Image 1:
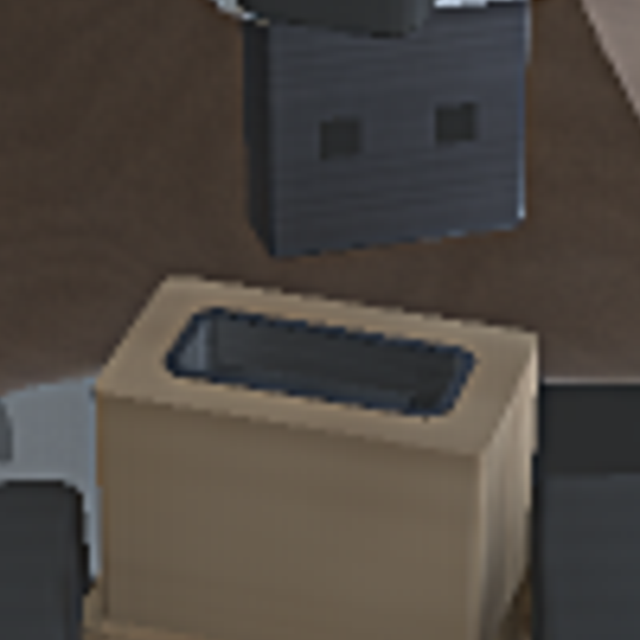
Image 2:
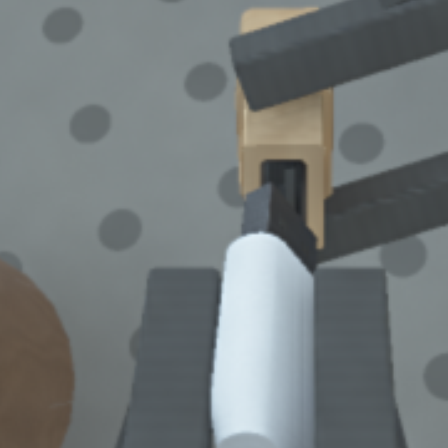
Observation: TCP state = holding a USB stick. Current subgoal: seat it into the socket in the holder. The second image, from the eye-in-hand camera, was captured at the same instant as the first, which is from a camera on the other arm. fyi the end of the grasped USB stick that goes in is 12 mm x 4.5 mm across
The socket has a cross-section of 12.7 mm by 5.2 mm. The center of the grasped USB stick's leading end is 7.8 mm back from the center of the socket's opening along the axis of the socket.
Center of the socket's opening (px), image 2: [284, 198]
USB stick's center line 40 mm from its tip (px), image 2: [266, 441]
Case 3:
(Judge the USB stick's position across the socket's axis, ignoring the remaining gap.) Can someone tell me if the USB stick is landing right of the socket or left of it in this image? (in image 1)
It's landing right of it.
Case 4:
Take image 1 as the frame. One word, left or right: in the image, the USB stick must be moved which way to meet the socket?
left
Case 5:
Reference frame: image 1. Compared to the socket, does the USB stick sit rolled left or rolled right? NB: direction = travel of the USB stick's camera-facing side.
Right
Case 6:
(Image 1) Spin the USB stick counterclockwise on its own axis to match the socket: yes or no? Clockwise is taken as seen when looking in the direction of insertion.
No
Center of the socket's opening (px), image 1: [319, 362]
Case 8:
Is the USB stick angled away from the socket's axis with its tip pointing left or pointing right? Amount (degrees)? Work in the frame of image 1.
Right, 1°
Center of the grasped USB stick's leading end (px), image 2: [282, 216]
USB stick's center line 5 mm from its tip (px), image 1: [384, 124]
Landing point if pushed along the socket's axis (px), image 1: [381, 370]
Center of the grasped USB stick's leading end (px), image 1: [385, 225]
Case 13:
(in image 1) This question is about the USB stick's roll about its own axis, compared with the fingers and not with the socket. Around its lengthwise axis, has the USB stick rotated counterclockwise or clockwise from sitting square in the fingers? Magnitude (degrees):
Counterclockwise, 32°
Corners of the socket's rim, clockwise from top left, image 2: [264, 163], [301, 162], [302, 233], [267, 233]
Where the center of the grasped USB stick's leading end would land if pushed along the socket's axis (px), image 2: [282, 182]
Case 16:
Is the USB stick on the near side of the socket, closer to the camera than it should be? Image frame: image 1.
Yes
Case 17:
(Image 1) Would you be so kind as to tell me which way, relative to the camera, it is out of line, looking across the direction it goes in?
Toward the camera
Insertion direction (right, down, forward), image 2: [0.01, -0.67, 0.74]
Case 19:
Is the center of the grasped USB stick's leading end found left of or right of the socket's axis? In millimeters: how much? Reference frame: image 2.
Left, 0.2 mm
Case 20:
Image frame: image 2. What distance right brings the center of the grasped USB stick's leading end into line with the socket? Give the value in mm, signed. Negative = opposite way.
0.2
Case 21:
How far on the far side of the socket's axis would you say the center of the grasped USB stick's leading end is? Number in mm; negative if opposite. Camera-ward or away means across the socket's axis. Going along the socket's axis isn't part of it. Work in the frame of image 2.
-3.0
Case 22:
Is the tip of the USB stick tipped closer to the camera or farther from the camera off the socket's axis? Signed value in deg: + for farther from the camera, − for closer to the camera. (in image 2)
-2
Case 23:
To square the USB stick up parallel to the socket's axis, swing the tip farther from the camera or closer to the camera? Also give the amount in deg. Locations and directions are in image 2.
Farther, 2°
